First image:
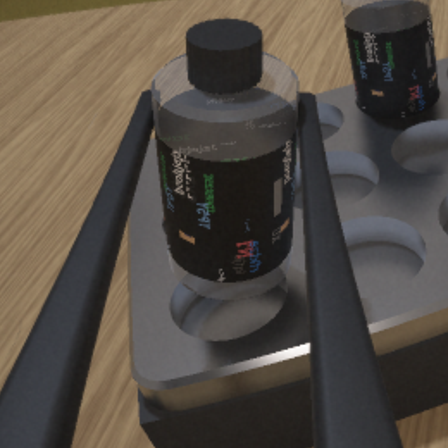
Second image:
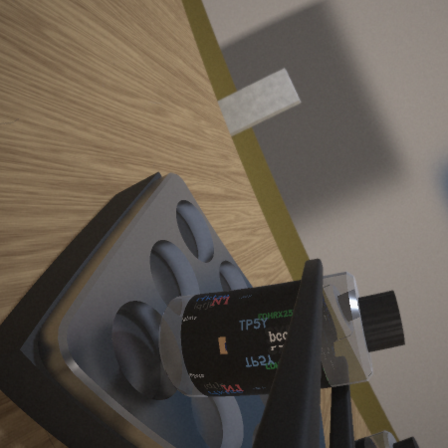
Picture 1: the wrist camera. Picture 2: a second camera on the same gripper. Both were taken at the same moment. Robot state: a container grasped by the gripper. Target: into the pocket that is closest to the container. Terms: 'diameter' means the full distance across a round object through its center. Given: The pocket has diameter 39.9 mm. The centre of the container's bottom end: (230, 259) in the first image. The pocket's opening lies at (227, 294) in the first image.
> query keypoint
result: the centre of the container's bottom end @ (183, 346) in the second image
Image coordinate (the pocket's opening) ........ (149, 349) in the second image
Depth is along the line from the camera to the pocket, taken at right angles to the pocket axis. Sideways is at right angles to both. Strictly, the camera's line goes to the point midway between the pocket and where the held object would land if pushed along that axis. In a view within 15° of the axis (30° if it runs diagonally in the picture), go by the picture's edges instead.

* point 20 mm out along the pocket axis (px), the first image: (212, 250)
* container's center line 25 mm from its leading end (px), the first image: (228, 199)
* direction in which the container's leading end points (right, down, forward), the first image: [-0.02, 0.87, 0.49]
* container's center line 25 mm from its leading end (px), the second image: (246, 342)
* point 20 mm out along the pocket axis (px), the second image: (191, 337)
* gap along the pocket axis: 13.0 mm
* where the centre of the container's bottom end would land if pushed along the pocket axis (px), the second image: (157, 353)
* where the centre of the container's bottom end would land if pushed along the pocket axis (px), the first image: (239, 287)
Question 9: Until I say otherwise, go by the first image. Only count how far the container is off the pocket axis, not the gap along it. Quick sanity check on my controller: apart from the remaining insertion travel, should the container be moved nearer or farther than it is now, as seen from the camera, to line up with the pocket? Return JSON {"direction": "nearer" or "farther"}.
{"direction": "nearer"}
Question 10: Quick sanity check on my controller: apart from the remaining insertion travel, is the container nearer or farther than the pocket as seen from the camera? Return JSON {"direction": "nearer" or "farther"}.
{"direction": "farther"}
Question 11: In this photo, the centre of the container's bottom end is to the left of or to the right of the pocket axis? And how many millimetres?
right, 4.5 mm
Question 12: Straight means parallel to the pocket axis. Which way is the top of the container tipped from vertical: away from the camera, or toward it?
toward
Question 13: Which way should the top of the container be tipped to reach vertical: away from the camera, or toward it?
away
